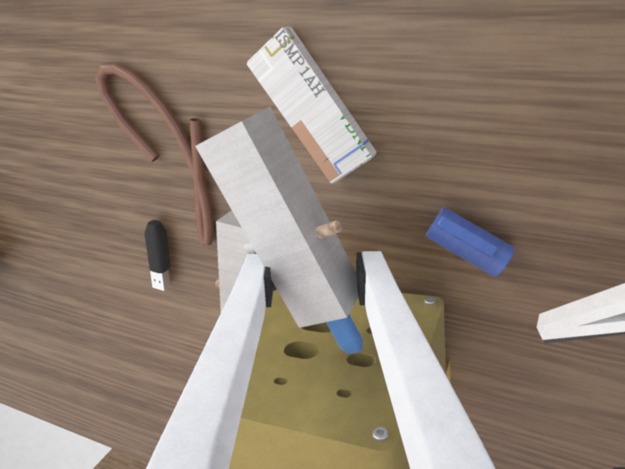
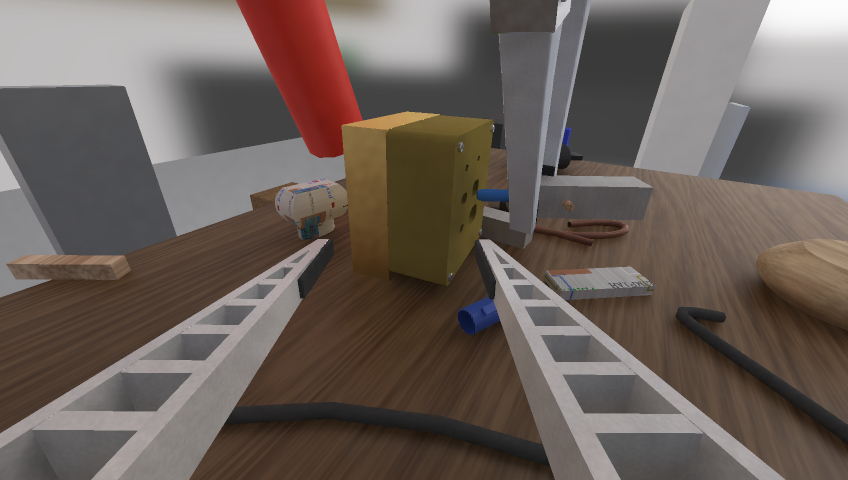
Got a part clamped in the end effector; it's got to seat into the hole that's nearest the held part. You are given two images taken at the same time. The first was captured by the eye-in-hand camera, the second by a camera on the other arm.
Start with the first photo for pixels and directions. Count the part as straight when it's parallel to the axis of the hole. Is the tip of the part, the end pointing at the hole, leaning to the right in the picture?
Yes
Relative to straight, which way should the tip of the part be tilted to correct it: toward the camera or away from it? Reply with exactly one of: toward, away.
away
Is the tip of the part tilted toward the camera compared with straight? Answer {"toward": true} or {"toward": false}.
{"toward": true}
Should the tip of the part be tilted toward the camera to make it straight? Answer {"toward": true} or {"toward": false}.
{"toward": false}
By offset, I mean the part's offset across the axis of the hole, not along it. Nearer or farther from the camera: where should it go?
farther
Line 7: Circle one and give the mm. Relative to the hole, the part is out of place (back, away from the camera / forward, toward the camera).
Forward, toward the camera, 3.4 mm
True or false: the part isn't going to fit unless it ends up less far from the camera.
False
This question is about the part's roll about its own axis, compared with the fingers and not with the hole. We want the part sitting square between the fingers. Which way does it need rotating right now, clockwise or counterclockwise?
It needs rotating counterclockwise, by 25.8°.
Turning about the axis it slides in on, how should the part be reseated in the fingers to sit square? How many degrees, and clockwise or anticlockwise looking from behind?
25.8 degrees anticlockwise
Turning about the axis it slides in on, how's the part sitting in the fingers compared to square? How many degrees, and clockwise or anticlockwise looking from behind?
25.8 degrees clockwise
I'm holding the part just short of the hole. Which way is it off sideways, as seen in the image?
Left.
